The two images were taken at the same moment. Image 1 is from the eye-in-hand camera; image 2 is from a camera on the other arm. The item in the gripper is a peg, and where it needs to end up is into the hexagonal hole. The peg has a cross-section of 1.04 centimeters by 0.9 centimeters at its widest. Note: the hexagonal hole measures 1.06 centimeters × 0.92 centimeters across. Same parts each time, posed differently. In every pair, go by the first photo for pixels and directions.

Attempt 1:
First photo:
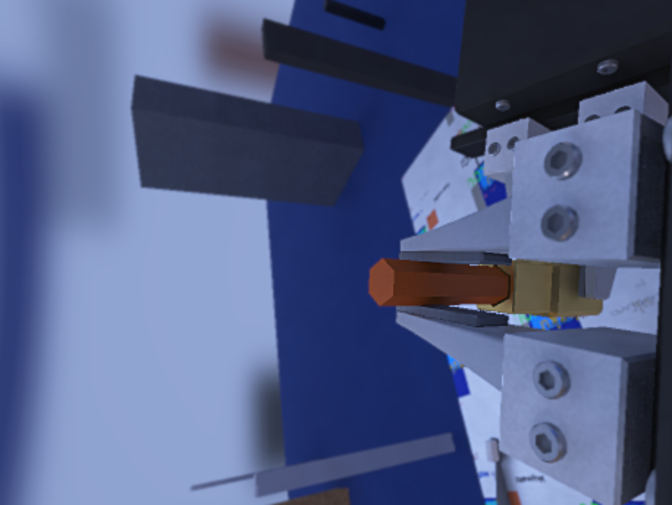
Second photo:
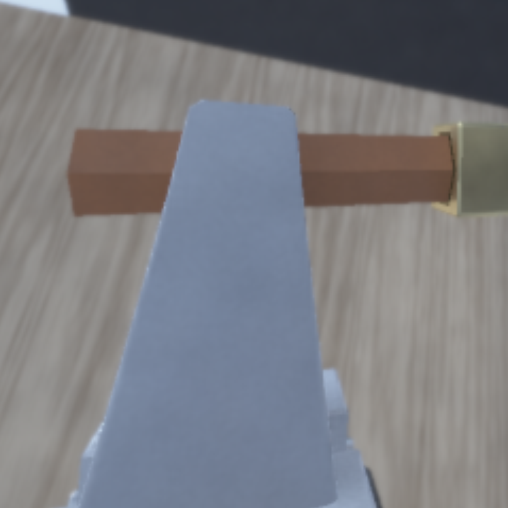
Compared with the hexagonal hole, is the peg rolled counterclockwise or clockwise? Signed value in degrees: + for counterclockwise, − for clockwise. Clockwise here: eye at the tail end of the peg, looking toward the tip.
0
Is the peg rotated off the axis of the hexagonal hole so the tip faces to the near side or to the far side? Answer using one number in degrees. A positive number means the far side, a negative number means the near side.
0
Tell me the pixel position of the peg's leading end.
(494, 285)
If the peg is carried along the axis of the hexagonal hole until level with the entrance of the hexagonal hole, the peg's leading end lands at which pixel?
(494, 285)
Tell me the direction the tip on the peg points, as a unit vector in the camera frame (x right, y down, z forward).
[0.81, 0.05, 0.59]
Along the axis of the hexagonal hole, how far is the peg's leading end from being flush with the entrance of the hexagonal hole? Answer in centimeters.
0.0 cm

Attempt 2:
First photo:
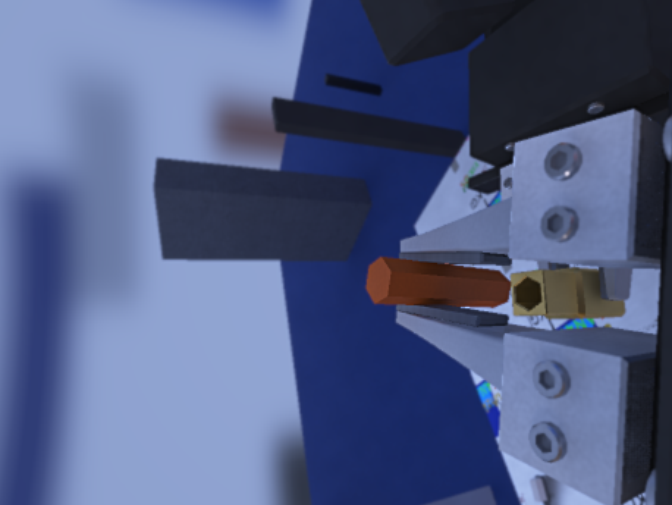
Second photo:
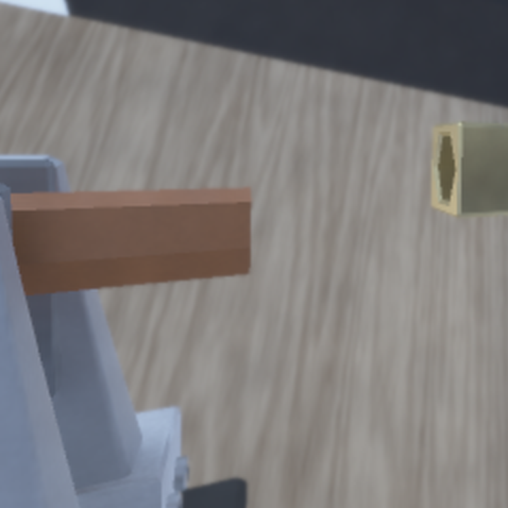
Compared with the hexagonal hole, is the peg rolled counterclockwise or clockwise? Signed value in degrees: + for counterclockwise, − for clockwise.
-15
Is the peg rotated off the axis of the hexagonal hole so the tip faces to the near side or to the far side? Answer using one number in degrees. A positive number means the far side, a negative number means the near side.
0
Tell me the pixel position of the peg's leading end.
(496, 289)
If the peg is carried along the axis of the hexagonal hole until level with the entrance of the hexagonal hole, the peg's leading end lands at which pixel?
(547, 290)
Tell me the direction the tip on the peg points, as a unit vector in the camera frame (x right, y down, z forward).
[0.83, 0.08, 0.55]
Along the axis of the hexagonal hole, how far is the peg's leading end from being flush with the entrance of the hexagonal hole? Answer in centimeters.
2.3 cm

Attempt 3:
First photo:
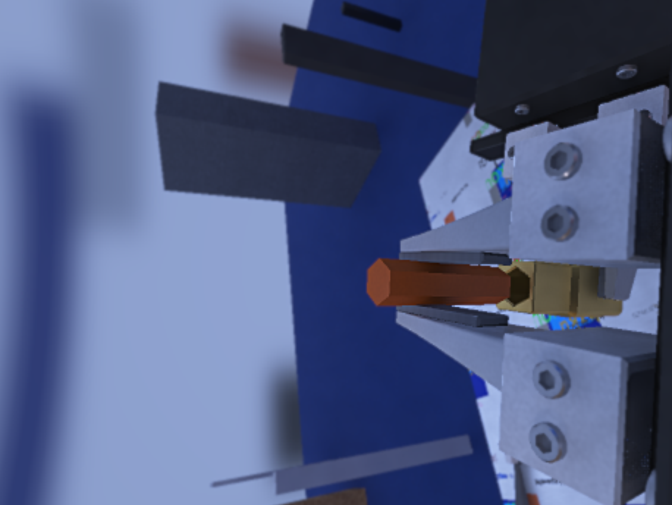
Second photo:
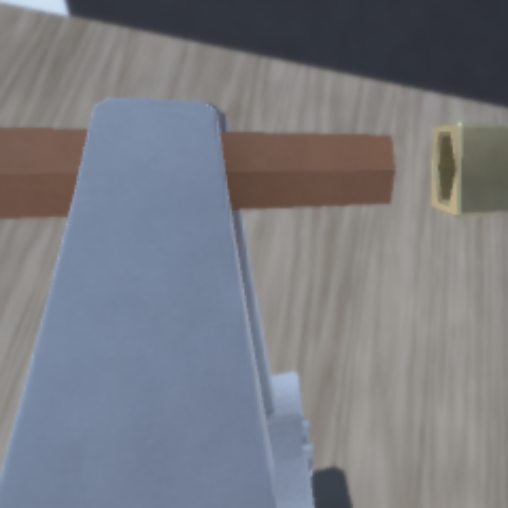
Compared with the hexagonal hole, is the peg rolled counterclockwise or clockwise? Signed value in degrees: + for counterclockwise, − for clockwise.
0
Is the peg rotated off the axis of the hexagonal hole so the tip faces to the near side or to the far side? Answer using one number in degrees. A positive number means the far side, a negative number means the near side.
0
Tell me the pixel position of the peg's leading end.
(496, 285)
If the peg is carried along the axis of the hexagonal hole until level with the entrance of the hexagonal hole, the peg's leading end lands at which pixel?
(514, 286)
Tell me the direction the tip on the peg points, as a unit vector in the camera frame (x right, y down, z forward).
[0.83, 0.05, 0.55]
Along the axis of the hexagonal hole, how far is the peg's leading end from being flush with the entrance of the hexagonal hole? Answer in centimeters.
0.7 cm

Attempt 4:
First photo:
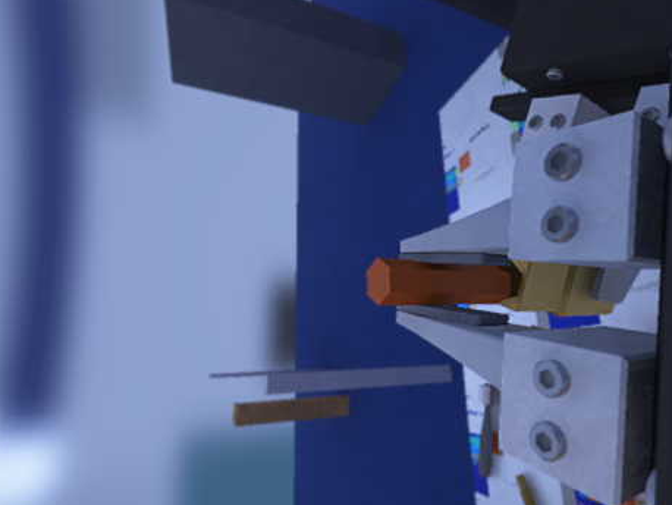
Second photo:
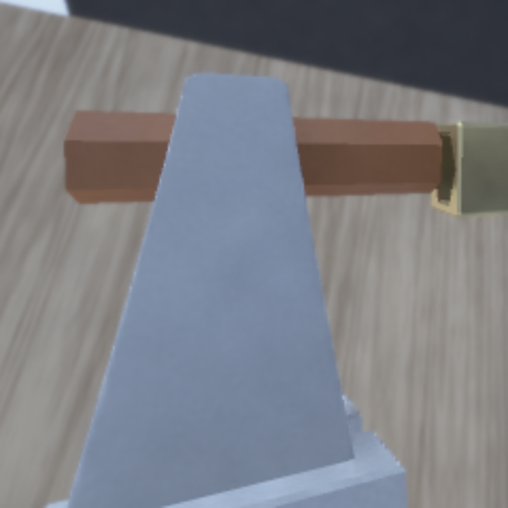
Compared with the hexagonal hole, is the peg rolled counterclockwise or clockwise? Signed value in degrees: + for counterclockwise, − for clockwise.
+21
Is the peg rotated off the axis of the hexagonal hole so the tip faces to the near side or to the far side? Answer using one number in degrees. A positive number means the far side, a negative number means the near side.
0
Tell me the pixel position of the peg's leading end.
(496, 285)
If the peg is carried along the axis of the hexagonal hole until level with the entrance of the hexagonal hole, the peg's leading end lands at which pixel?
(499, 285)
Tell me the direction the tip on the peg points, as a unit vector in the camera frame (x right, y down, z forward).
[0.83, 0.05, 0.55]
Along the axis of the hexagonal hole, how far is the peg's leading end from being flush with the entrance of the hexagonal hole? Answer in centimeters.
0.1 cm
